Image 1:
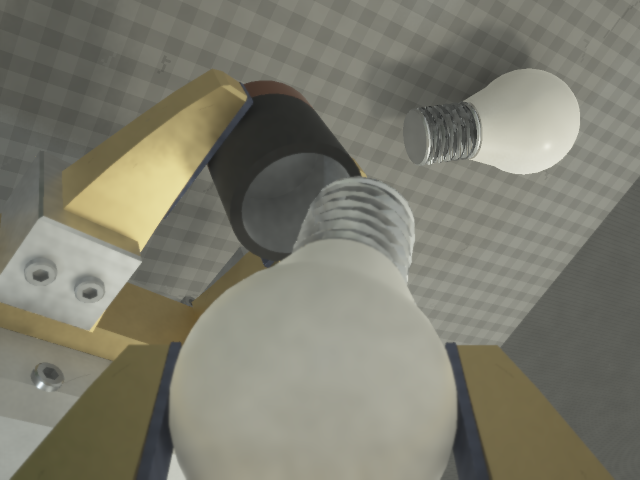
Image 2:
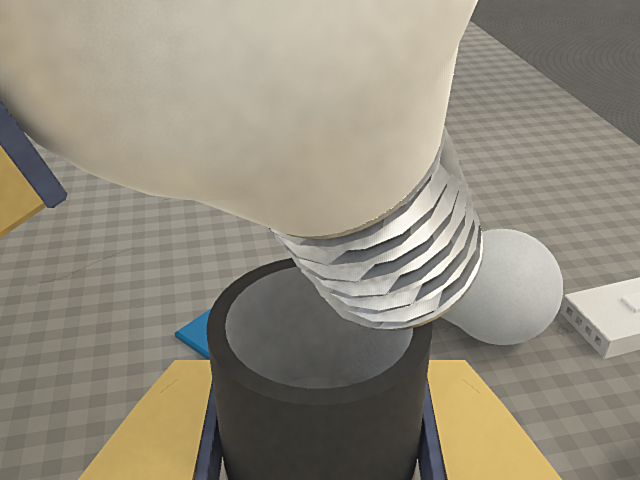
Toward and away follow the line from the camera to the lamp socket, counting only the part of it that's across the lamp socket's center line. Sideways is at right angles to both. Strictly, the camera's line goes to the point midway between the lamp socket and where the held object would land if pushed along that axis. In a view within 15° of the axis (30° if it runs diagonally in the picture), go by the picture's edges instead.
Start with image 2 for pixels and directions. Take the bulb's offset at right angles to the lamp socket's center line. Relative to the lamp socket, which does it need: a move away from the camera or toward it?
toward
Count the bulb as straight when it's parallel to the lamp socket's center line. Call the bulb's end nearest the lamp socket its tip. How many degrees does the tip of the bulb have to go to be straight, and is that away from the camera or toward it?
22°, toward the camera
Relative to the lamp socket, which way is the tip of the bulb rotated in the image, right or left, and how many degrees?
Right, 21 degrees
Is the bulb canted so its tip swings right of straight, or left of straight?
Right
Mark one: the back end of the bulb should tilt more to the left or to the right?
right
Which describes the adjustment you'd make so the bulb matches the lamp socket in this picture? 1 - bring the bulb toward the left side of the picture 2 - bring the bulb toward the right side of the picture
1
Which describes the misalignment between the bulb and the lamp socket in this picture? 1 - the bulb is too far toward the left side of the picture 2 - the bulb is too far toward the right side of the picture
2
